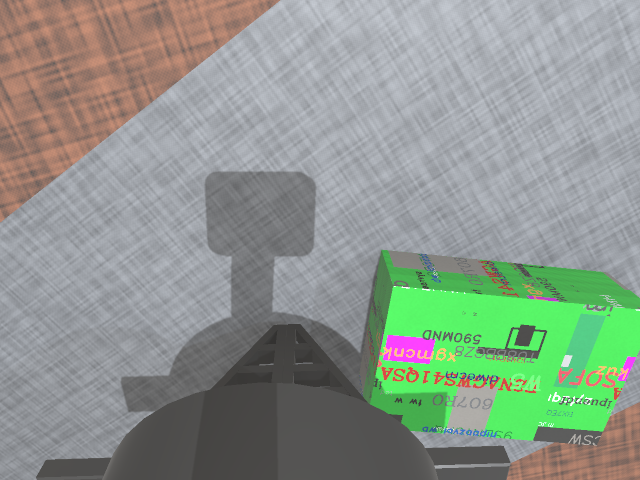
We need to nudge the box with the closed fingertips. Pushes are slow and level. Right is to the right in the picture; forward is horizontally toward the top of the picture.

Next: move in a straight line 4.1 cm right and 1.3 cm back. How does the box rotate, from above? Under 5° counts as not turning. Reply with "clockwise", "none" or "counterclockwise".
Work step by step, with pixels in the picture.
The push goes from (287, 329) to (393, 356).
In the picture, it goes mostly right.
The center of mass is at (489, 347). Projected to the push's height, it's at (482, 336).
The push's line passes below the center of mass.
Pushing right, below the center of mass, turns it counterclockwise.
Answer: counterclockwise

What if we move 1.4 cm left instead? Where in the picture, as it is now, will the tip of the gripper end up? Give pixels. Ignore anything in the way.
(251, 329)

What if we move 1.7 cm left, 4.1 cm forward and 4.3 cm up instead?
(209, 290)

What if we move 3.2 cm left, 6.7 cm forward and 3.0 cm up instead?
(153, 180)
